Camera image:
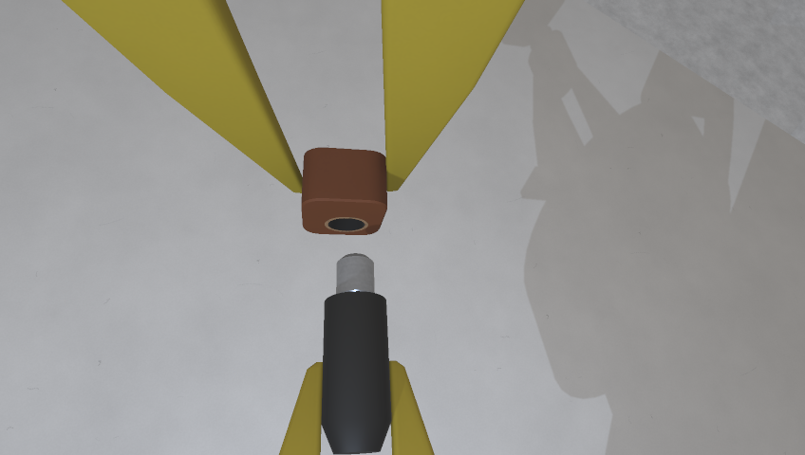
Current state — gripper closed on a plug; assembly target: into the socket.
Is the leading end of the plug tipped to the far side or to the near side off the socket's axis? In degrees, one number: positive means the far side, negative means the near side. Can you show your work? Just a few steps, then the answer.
If it were straight, the plug would be seen about 74° from end-on
It's seen about 65° from end-on
Its back end leans 74 - 65 = 9° to the near side, so its leading end points to the far side
Answer: 9
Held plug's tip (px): (355, 258)
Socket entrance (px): (346, 224)
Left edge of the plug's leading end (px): (342, 258)
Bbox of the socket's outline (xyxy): [327, 218, 364, 230]
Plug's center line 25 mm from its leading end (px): (355, 339)
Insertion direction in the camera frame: [-0.03, -0.94, 0.35]
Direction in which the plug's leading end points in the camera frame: [-0.06, -0.87, 0.49]
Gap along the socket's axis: 12.2 mm
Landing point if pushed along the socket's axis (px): (355, 222)
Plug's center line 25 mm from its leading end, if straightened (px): (354, 342)
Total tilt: 9 degrees
